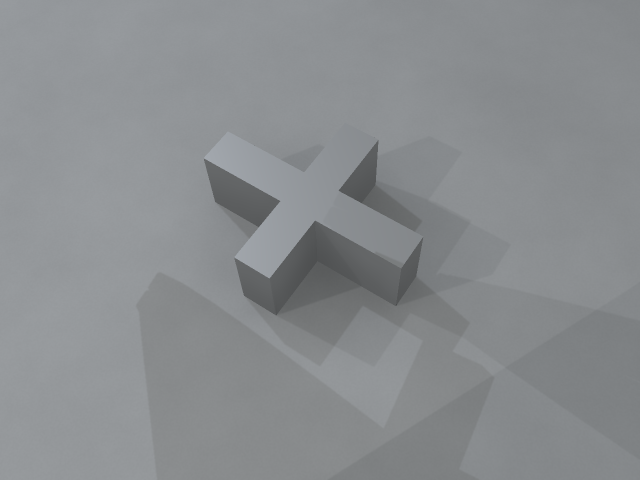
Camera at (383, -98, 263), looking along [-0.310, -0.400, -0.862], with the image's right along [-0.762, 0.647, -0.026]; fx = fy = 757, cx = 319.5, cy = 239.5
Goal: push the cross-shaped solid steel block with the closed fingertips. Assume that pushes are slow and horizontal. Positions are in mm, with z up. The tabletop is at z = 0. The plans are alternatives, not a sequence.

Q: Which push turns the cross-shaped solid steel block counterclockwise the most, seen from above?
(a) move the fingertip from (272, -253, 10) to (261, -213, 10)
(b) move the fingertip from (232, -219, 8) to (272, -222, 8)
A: (b)
